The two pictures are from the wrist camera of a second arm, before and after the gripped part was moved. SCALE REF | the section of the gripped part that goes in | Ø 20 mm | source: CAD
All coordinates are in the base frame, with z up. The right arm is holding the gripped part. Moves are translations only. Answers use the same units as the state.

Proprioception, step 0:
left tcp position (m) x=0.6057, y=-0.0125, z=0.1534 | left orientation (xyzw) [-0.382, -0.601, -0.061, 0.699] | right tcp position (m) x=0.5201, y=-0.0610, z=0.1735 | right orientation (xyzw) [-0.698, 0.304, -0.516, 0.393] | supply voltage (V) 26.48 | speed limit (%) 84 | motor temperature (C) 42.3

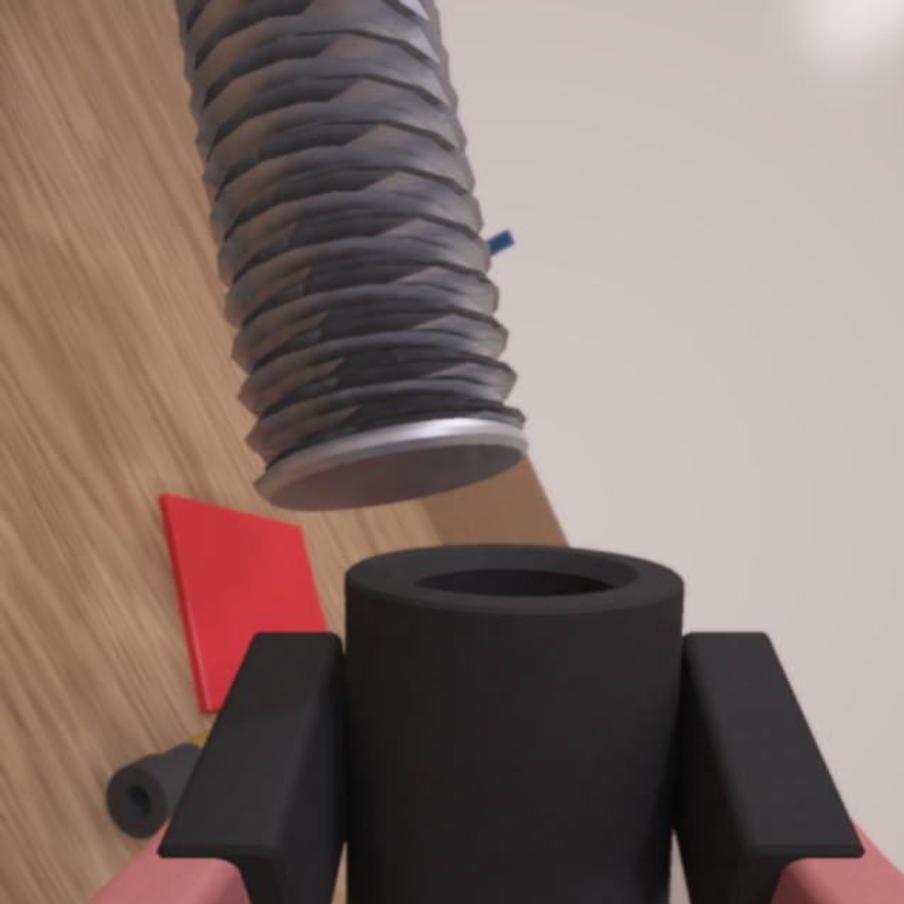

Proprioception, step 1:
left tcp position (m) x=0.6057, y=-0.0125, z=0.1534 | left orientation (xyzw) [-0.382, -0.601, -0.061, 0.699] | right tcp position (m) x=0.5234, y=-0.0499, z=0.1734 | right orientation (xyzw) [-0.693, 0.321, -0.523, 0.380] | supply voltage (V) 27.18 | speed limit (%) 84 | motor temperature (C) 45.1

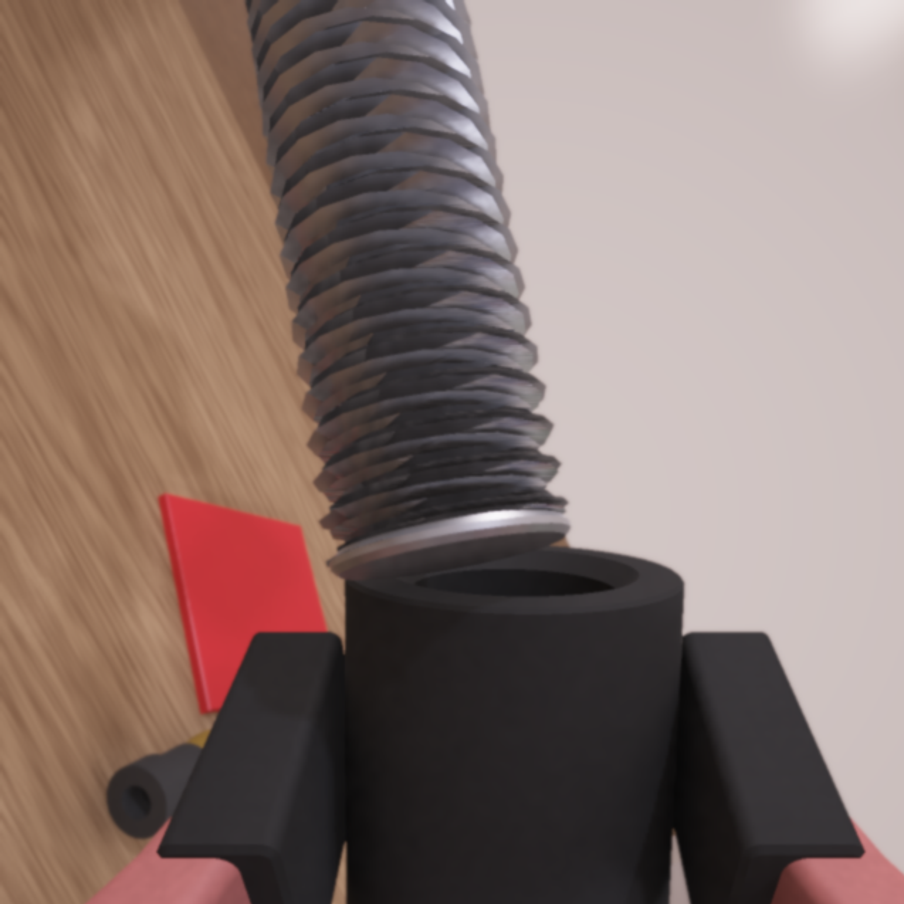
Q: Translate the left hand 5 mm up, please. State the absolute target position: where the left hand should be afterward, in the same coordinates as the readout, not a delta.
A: x=0.6057, y=-0.0125, z=0.1584
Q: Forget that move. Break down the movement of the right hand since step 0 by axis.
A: x=0.0033, y=0.0111, z=-0.0001
